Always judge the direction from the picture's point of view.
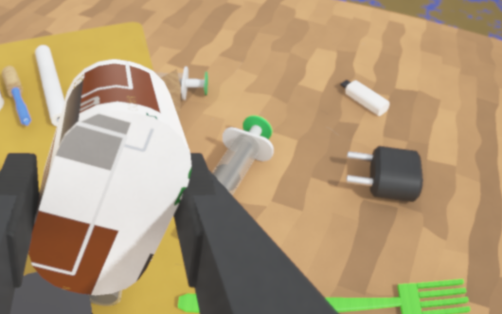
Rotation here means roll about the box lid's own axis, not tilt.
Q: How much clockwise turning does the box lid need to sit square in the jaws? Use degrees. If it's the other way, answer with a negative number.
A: -17
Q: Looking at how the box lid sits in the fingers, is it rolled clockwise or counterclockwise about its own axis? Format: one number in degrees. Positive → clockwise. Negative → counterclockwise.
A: 17
